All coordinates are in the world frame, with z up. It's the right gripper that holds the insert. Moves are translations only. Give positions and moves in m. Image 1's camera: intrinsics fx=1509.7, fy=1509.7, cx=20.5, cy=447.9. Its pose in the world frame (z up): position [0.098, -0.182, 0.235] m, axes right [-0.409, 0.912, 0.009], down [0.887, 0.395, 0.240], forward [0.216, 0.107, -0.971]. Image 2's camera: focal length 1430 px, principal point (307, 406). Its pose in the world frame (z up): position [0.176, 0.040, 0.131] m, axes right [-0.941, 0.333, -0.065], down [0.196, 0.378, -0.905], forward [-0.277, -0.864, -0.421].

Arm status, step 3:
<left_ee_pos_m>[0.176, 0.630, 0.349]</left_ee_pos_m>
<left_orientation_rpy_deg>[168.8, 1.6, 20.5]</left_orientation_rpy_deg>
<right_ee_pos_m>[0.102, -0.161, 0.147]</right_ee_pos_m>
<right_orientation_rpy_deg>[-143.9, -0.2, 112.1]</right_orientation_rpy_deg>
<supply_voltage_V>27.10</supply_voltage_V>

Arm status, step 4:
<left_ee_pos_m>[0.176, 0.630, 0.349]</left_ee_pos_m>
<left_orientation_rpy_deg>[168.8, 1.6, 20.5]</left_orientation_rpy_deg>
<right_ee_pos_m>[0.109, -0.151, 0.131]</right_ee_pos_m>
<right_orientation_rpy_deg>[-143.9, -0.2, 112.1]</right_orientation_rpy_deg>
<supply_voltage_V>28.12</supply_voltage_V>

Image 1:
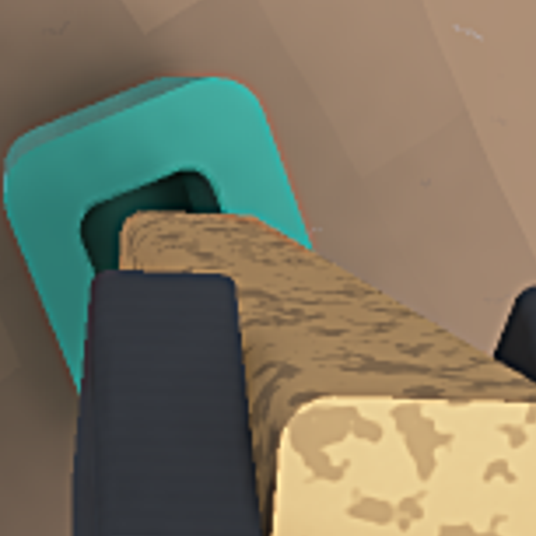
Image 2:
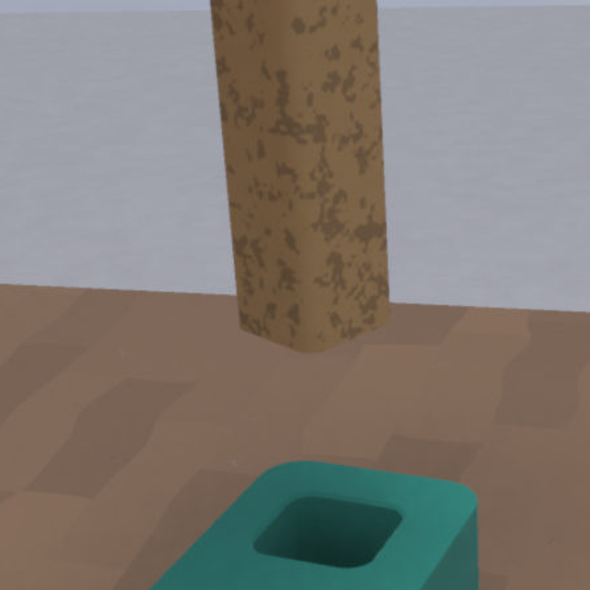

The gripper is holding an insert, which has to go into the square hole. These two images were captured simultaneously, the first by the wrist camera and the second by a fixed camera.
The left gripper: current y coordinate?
0.630
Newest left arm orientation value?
[168.8, 1.6, 20.5]
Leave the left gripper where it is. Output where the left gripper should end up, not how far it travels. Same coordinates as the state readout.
[0.176, 0.630, 0.349]
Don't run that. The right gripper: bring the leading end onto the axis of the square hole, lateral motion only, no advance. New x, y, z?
[0.109, -0.151, 0.131]
